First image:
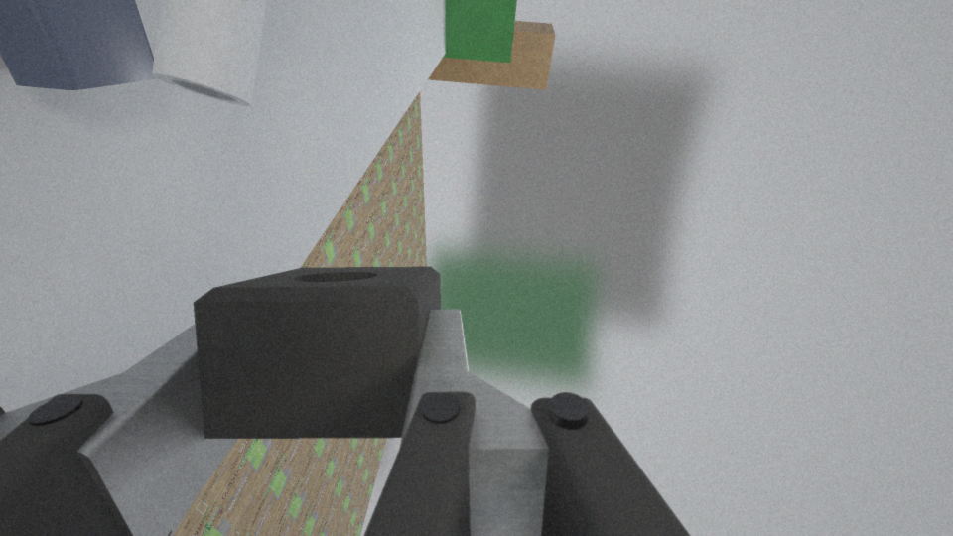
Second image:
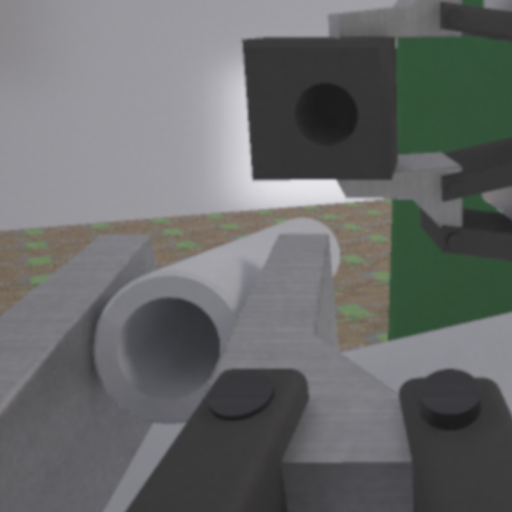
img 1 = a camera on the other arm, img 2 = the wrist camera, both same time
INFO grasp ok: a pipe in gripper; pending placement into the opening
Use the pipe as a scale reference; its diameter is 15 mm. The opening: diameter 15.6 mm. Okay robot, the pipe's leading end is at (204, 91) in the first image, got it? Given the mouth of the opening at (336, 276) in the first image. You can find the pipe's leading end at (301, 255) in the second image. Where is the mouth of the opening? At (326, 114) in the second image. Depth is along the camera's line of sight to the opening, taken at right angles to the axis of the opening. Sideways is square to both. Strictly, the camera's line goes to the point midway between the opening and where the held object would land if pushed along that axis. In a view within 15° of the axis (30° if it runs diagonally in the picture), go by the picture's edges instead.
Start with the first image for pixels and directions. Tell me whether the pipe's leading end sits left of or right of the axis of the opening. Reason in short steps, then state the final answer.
Leading end at (204, 91), opening at (336, 276)
Gap along the axis ≈ 34.9 mm
Pushed straight in, it lands at (219, 277)
Its miss has a component of 117.8 px left
Scale that way ≈ 5.75 px/mm
Offset = 117.8 / 5.75 = 20.5 mm
So: left
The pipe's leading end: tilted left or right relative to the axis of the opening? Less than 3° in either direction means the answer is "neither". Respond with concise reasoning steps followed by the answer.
Leading end at (204, 91)
10 mm back along its center line: (212, 35)
If it were straight, that would be at (200, 34)
The difference has a component of 13.1 px right
At about 6.71 px/mm, that's 13.1 / 6.71 = 2.0 mm
Its rear end leans asin(2.0 / 10) = 12° that way, so its leading end points left
So: left
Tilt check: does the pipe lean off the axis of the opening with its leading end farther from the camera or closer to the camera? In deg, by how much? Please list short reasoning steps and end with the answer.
Leading end at (204, 91)
10 mm back along its center line: (212, 35)
If it were straight, that would be at (200, 34)
The difference has a component of 3.3 px closer to the camera
At about 2.58 px/mm, that's 3.3 / 2.58 = 1.3 mm
Its rear end leans asin(1.3 / 10) = 7° that way, so its leading end points farther from the camera
So: 7° farther
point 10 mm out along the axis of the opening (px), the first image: (334, 225)
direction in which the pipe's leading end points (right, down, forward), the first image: [-0.22, 0.97, 0.12]
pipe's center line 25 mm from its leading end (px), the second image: (268, 278)
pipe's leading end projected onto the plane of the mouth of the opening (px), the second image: (332, 204)
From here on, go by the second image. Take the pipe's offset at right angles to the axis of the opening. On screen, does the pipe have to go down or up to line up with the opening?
Up
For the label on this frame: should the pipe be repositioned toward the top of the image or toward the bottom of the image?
Top
